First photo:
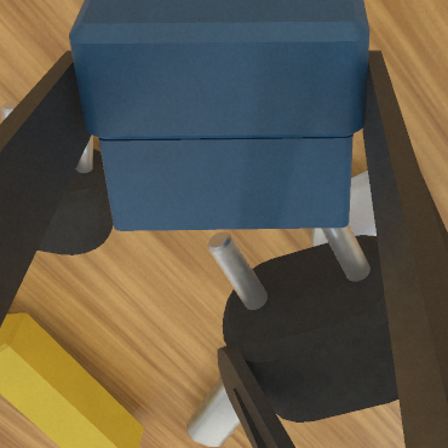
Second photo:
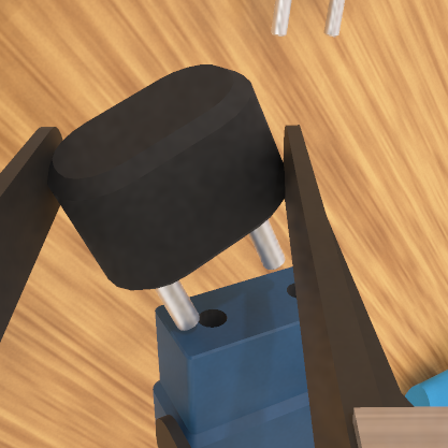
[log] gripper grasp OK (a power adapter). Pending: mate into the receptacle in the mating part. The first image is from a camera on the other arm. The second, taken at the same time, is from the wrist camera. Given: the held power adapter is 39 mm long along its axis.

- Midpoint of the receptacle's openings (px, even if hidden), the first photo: (234, 194)
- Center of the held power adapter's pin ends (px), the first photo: (271, 223)
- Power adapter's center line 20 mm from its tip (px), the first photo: (315, 300)
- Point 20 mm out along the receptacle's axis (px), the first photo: (239, 282)
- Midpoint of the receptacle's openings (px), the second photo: (257, 303)
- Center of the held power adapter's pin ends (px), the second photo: (232, 292)
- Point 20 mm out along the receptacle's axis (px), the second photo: (258, 210)
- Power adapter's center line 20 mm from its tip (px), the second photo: (190, 210)
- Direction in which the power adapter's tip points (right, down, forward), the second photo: [0.34, 0.77, 0.53]
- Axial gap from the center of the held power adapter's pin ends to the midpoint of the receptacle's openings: 5.3 mm
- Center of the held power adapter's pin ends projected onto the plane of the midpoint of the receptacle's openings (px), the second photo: (233, 316)
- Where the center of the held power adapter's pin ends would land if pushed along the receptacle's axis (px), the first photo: (270, 199)

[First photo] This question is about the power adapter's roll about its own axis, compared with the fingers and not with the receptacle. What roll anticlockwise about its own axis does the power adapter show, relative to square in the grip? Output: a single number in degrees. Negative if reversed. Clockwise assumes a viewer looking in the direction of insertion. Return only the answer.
29.5

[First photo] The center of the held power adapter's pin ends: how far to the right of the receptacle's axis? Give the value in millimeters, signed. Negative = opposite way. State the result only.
5.8

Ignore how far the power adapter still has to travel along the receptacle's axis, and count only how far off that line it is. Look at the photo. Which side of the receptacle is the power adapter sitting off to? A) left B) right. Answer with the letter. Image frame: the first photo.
B

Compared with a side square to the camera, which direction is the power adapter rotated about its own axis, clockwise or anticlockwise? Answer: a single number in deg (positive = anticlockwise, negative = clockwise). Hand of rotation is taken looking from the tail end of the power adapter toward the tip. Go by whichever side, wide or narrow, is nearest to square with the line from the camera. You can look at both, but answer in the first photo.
21.6

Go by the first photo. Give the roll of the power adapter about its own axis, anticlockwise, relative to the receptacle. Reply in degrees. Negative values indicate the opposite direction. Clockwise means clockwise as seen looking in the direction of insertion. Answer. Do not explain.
1.0

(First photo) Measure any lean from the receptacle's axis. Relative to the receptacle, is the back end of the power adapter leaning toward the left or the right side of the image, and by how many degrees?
Toward the right side, 21.8 degrees

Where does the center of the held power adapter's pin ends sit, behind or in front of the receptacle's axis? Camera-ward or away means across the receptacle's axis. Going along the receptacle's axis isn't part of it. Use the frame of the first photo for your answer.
In front

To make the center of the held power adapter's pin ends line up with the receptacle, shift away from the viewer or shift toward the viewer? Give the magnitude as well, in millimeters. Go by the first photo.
1.6 mm away

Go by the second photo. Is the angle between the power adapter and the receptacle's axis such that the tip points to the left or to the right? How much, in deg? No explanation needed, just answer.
19.6° right
